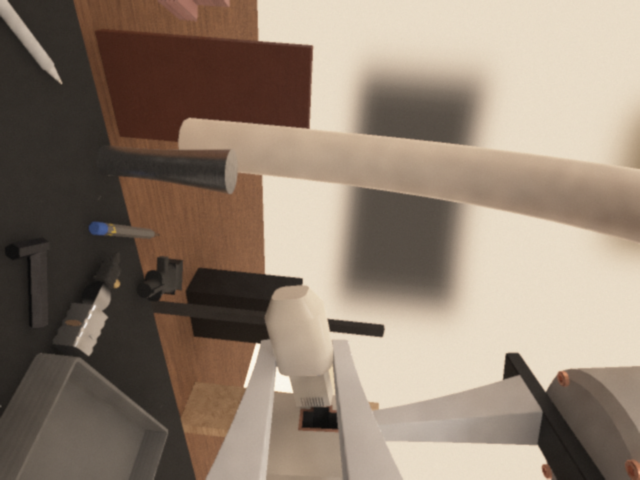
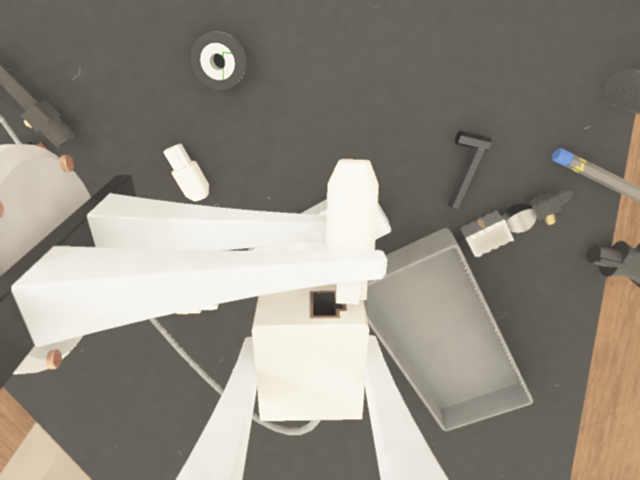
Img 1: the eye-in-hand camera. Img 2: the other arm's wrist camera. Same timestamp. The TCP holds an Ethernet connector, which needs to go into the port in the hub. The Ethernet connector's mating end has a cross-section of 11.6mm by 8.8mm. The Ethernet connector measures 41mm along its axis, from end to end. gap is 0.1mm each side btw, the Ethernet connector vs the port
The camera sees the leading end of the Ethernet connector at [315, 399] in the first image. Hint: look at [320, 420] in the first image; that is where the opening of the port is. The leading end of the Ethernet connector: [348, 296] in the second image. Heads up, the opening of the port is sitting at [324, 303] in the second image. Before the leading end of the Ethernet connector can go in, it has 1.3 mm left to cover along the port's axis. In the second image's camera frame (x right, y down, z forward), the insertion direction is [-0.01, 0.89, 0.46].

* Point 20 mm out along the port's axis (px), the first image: [322, 369]
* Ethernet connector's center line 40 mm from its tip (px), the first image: [291, 295]
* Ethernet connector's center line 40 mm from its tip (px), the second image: [354, 164]
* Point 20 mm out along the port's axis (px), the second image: [325, 246]
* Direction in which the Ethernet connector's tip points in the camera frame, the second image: [-0.02, 0.96, 0.28]
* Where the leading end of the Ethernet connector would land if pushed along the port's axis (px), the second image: [348, 299]
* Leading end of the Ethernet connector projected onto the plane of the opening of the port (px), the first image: [315, 402]
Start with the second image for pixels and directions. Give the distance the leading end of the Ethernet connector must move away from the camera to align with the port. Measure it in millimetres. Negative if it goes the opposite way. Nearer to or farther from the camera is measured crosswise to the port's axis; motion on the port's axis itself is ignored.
-3
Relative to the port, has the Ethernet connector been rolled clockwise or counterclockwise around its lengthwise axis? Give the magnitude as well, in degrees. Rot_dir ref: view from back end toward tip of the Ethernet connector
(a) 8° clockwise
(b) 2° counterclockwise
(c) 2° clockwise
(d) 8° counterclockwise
a
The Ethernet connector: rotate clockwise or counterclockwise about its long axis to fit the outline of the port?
Counterclockwise
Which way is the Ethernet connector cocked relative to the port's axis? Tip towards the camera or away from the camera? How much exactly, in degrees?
Towards, 11°
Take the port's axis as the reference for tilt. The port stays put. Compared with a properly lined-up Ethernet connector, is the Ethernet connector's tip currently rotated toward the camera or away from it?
The tip is rotated 11° toward the camera.
